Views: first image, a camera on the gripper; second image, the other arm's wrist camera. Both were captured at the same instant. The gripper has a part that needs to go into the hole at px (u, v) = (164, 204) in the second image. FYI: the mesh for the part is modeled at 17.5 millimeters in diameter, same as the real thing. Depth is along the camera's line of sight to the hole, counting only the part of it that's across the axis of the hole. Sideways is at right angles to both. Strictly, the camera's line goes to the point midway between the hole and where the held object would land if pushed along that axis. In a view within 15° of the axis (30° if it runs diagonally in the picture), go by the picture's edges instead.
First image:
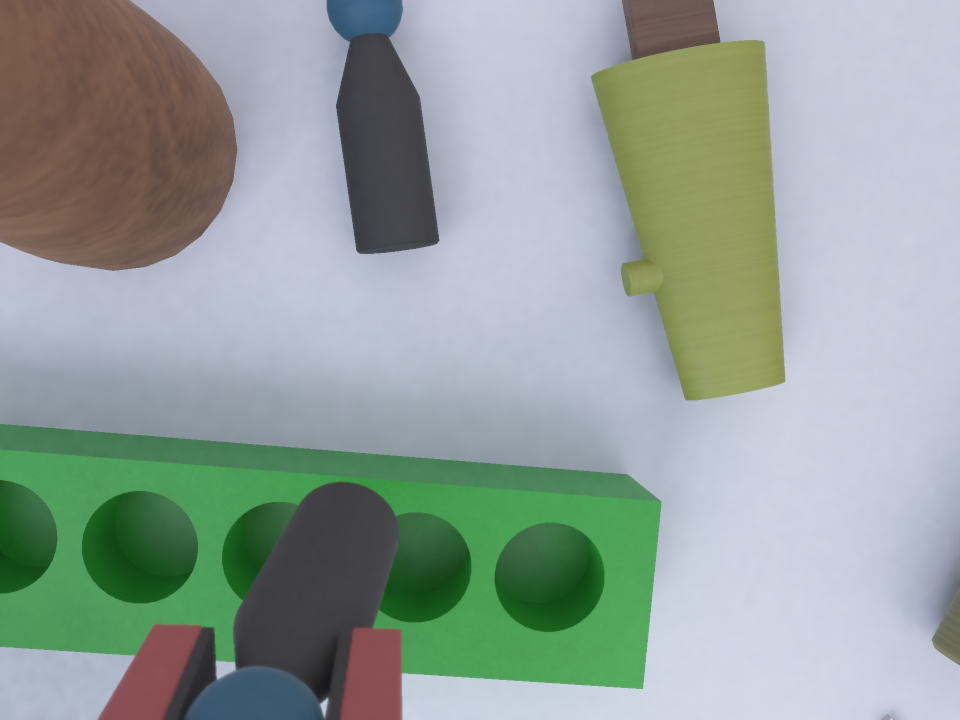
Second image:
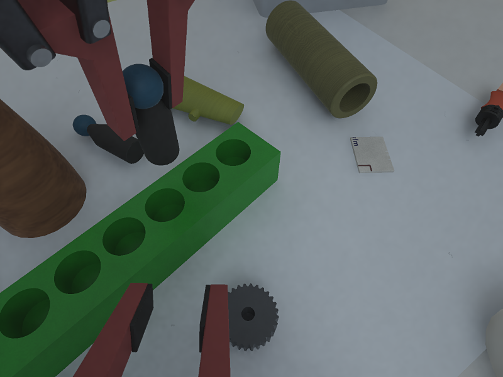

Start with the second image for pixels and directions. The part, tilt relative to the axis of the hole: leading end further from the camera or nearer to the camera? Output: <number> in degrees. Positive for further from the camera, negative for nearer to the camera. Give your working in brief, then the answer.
If it were straight, the part would be seen about 43° from end-on
It's seen about 29° from end-on
Its tail end leans 43 - 29 = 14° nearer to the camera, so its leading end points further from the camera
Final answer: 14
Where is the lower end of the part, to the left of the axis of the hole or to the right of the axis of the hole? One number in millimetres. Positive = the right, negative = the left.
8.6
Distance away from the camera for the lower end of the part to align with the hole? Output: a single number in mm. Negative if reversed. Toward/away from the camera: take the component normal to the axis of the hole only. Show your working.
The second image: leading end at (162, 150), hole at (164, 204)
The first image: leading end at (346, 530), hole at (279, 557)
Let g be the gap along the axis, d the offset away from the second image's camera, and s the offset to the right in the second image
s ≈ 8.6 mm
In the second image it looks 26.0 mm out along the axis: 0.56 g + 0.83 d - 0.04 s = 26.0
In the first image it looks -9.0 mm out along the axis: 0.31 g - 0.95 d - 0.1 s = -9.0
Solving: g = 23.1 mm, d = 16.1 mm
Final answer: -16.1
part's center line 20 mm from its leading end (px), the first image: (317, 595)
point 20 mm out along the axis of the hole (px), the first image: (258, 590)
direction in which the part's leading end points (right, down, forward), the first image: [0.06, -0.28, 0.96]
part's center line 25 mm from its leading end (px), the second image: (153, 123)
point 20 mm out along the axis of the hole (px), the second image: (155, 183)
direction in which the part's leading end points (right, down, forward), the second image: [-0.11, 0.35, 0.93]
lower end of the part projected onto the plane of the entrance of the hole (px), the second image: (171, 177)
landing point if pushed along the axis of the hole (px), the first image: (358, 500)
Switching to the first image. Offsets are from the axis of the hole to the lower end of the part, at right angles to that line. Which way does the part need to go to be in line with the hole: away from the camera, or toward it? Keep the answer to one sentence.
It needs to go away from the camera.
